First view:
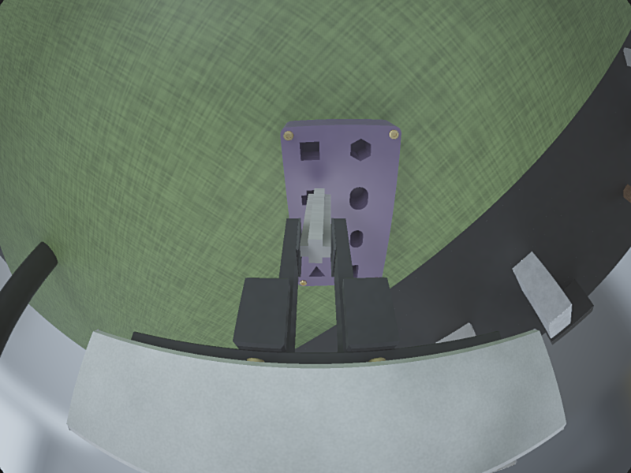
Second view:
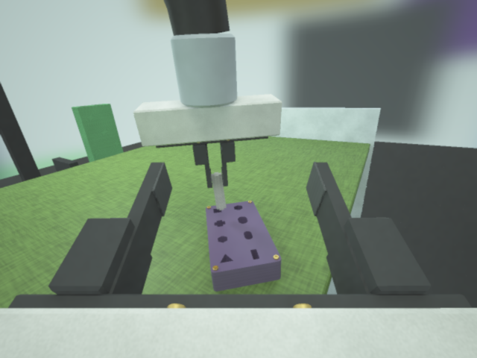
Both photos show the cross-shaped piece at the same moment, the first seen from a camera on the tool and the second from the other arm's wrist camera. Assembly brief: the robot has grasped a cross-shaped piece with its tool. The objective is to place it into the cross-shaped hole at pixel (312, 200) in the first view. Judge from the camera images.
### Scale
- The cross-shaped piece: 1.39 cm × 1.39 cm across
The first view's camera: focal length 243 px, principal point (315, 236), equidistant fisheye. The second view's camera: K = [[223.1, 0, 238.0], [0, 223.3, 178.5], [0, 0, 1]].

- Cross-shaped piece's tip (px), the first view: (319, 198)
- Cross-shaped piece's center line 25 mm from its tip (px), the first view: (317, 219)
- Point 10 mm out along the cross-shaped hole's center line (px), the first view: (312, 206)
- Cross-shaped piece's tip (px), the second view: (221, 207)
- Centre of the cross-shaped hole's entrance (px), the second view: (219, 223)
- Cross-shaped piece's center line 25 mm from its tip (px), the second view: (219, 192)
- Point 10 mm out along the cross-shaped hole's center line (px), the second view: (219, 217)
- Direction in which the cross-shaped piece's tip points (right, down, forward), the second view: [0.10, 0.91, 0.40]
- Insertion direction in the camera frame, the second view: [0.06, 0.92, 0.39]
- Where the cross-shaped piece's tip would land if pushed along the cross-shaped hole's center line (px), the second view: (222, 218)
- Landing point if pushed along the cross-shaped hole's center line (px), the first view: (319, 186)
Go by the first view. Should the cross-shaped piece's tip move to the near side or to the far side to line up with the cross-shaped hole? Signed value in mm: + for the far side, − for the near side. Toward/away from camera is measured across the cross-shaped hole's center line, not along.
+11.1
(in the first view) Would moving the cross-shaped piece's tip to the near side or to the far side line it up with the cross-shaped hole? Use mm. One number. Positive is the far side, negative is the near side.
+11.1
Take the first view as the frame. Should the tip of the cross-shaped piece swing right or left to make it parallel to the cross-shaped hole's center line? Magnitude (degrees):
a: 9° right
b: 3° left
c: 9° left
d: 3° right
b
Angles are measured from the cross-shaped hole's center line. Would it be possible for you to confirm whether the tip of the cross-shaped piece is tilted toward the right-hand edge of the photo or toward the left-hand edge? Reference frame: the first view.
It is tilted toward the right-hand edge.
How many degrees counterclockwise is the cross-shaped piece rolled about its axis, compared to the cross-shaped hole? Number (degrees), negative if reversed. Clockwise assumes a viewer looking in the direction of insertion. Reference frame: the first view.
-2
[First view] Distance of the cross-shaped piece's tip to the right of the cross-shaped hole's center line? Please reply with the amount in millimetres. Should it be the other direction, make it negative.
+4.6
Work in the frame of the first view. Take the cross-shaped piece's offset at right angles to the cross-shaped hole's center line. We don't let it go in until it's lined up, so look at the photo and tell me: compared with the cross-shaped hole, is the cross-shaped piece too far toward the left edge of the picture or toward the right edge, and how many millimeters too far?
Toward the right edge, 4.6 mm
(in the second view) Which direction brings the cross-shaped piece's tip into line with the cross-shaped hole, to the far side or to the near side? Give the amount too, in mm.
11.1 mm to the near side
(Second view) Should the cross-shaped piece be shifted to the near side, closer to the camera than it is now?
Yes
